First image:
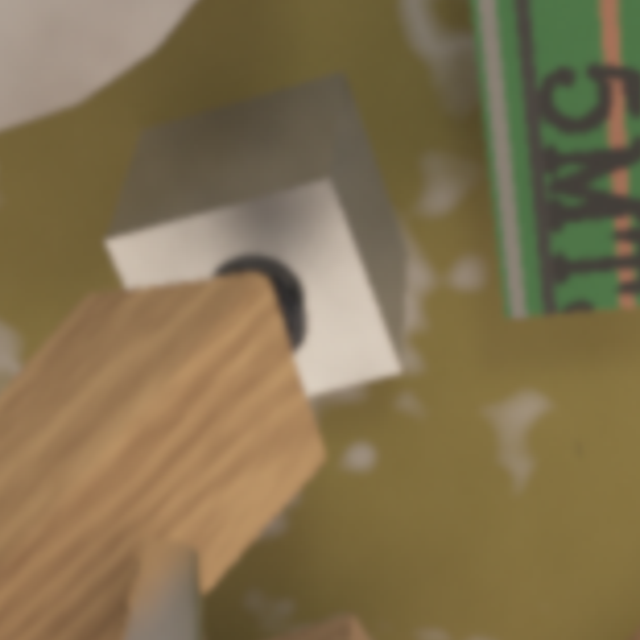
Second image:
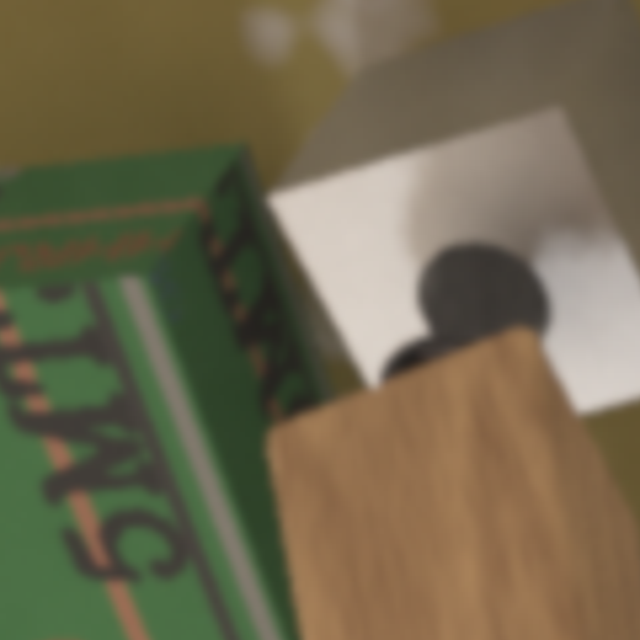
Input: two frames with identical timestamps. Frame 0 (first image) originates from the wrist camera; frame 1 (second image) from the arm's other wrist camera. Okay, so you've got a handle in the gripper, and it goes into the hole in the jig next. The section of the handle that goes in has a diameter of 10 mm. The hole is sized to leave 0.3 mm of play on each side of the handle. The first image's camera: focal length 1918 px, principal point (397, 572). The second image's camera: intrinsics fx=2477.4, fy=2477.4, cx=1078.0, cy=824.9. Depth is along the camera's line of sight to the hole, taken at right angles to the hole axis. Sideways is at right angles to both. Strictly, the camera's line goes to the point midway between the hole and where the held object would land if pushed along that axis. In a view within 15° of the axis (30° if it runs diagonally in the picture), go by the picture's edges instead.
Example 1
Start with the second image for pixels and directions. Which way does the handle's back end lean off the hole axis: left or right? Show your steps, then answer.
Tip at (443, 387)
30 mm back along its center line: (480, 611)
If it were straight, that would be at (336, 602)
The difference has a component of 133.1 px right
At about 15.6 px/mm, that's 133.1 / 15.6 = 8.5 mm
Its back end leans asin(8.5 / 30) = 16° that way, so its tip points left
So: right

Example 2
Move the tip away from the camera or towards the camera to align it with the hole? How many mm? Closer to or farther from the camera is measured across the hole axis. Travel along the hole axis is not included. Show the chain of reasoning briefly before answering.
The second image: tip at (443, 387), hole at (484, 304)
The first image: tip at (264, 313), hole at (255, 299)
Let g be the gap along the axis, d the offset away from the second image's camera, and s the offset to the right in the second image
s ≈ 0.0 mm
In the second image it looks 7.0 mm out along the axis: 0.5 g + 0.87 d = 7.0
In the first image it looks 1.2 mm out along the axis: 0.5 g - 0.81 d - 0.29 s = 1.2
Solving: g = 8.0 mm, d = 3.5 mm
So: towards, 3.5 mm
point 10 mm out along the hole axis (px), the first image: (246, 348)
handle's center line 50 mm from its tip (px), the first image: (22, 584)
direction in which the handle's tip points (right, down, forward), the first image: [0.33, -0.54, 0.77]
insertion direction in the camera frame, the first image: [0.03, -0.61, 0.79]
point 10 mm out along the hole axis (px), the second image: (454, 364)
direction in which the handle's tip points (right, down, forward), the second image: [-0.27, -0.63, 0.73]
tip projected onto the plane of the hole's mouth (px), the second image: (467, 339)
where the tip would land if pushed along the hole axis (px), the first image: (271, 273)
